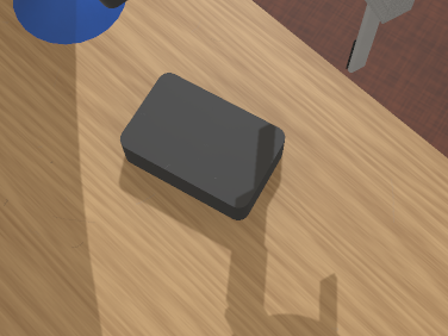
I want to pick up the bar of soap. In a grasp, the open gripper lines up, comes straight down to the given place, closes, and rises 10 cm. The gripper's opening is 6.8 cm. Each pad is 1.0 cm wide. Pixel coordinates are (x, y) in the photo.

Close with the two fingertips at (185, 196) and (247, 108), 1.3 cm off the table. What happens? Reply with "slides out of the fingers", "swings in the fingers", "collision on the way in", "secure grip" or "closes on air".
secure grip
